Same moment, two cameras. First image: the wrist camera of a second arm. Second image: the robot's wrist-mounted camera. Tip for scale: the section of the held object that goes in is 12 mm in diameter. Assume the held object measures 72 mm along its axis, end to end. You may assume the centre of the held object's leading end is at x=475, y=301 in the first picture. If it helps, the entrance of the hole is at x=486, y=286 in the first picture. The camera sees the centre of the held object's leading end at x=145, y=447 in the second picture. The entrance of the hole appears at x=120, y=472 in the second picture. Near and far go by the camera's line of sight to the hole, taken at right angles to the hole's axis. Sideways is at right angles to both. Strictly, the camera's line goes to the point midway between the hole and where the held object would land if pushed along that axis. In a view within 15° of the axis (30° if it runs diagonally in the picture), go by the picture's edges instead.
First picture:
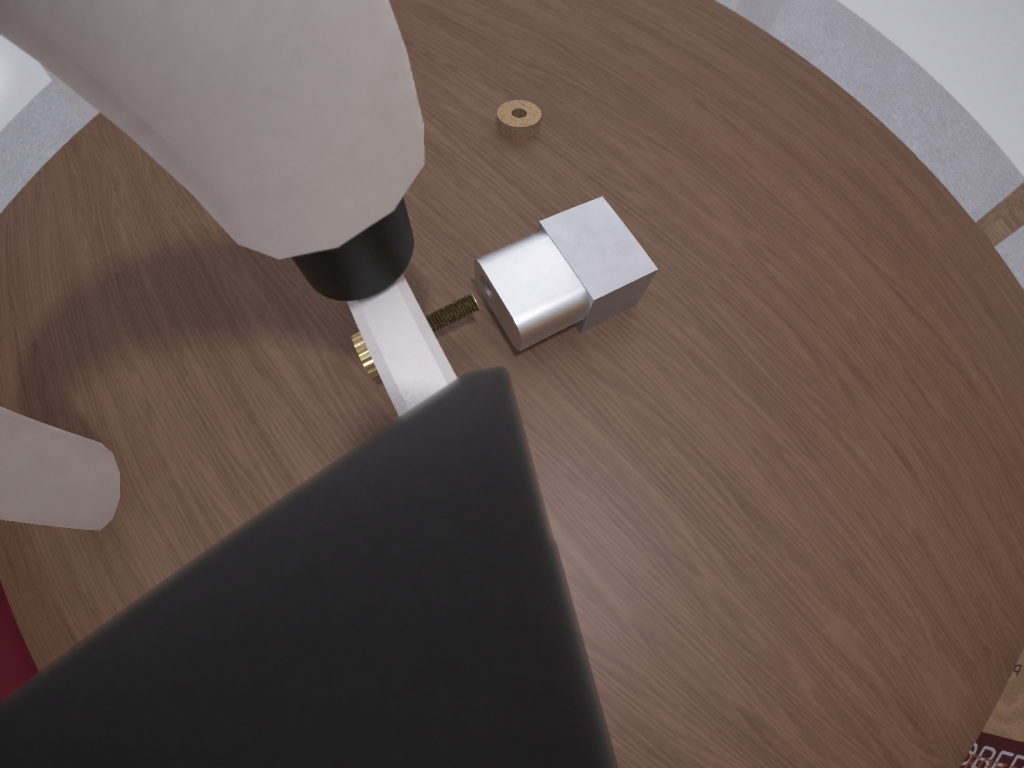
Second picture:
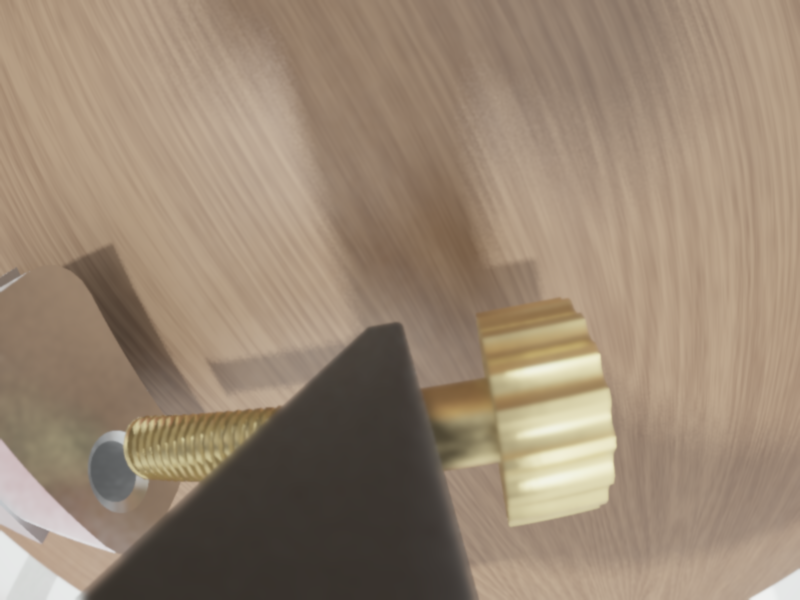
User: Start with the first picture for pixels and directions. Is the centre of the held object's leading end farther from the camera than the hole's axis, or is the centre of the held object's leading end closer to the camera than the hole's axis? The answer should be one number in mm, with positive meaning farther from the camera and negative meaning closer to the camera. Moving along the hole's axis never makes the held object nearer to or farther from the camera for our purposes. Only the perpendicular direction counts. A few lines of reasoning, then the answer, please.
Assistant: The first picture: tip at x=475, y=301, hole at x=486, y=286
The second picture: tip at x=145, y=447, hole at x=120, y=472
Let g be the gap along the axis, d the offset away from the first picture's camera, and s the offset downward in the first picture
s ≈ 5.2 mm
In the first picture it looks 9.7 mm out along the axis: 0.98 g + 0.21 d = 9.7
In the second picture it looks 4.9 mm out along the axis: 0.63 g + 0.69 d - 0.35 s = 4.9
Solving: g = 9.7 mm, d = 0.9 mm
So: 0.9

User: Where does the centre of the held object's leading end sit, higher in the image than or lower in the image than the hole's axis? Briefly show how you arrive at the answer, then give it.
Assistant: Tip at x=475, y=301, hole at x=486, y=286
Gap along the axis ≈ 9.8 mm
Pushed straight in, it lands at x=490, y=294
Its miss has a component of 8.9 px down in the image
Scale that way ≈ 1.71 px/mm
Offset = 8.9 / 1.71 = 5.2 mm
So: lower

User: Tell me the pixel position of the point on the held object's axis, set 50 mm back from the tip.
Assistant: x=397, y=340

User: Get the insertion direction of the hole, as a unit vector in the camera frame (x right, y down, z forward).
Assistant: [0.87, -0.45, 0.18]

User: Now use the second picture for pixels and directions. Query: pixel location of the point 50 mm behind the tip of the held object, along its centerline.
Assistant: x=415, y=432

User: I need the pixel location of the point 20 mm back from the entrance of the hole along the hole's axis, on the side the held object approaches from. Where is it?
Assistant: x=190, y=477

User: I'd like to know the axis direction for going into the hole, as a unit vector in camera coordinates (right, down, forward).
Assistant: [-0.97, 0.18, 0.15]

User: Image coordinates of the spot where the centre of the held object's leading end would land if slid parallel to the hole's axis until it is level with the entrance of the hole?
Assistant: x=114, y=446
